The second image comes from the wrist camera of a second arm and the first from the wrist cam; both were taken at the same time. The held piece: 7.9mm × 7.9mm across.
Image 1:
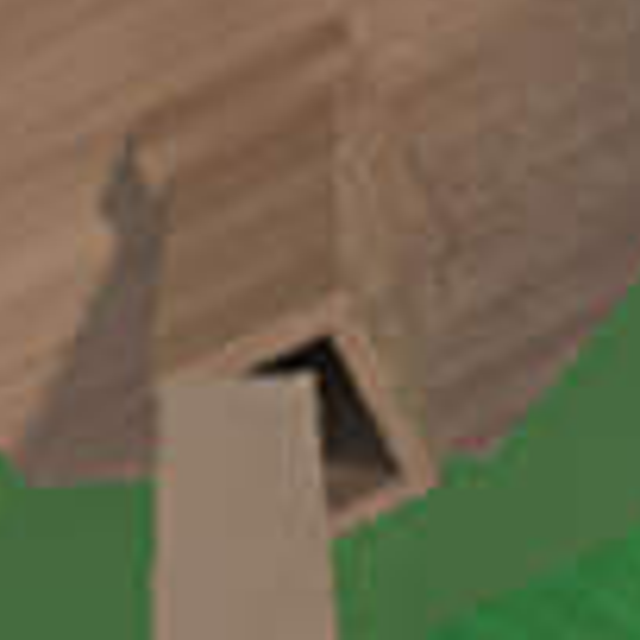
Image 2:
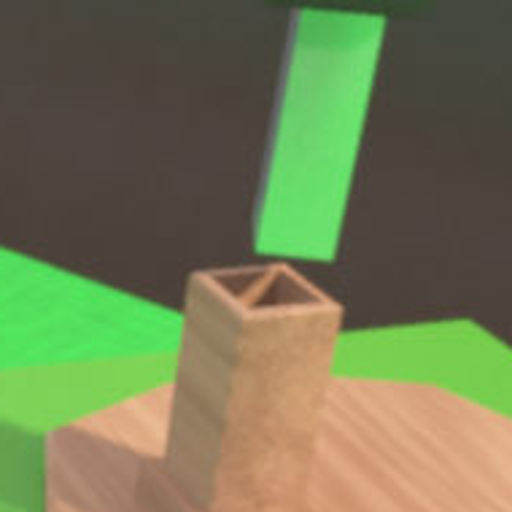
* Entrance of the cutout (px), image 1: (294, 440)
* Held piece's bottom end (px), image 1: (239, 454)
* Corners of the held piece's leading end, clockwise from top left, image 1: (161, 380), (313, 374), (317, 528), (165, 534)
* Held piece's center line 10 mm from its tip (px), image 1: (243, 583)
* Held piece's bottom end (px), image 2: (291, 240)
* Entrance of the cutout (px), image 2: (265, 288)
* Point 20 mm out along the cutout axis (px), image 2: (295, 107)
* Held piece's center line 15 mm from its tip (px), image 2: (318, 106)
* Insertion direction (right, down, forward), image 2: [-0.05, 0.87, 0.48]
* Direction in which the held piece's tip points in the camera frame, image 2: [-0.06, 0.85, 0.53]
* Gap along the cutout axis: 4.7 mm
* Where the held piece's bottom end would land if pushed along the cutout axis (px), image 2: (284, 280)
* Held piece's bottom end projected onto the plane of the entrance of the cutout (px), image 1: (241, 400)

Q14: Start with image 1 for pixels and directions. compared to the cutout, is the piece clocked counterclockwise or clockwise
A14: clockwise

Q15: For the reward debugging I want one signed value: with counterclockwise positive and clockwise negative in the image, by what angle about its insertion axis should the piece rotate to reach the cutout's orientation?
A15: 26°

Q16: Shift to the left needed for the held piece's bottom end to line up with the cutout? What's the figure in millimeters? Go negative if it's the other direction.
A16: -2.9

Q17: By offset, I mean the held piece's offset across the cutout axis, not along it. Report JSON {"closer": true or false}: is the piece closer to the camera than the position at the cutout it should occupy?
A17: {"closer": true}

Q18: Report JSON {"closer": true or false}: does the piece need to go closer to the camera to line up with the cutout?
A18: {"closer": false}

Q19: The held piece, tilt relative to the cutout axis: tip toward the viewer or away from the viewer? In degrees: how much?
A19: 1 deg away

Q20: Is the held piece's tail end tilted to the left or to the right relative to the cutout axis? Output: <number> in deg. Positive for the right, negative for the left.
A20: 3

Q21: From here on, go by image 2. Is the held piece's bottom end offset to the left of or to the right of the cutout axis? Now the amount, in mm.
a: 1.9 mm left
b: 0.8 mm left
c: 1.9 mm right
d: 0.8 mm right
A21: c

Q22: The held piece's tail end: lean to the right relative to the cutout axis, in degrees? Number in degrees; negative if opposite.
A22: 1

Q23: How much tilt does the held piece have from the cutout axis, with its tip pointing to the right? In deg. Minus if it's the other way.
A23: -1
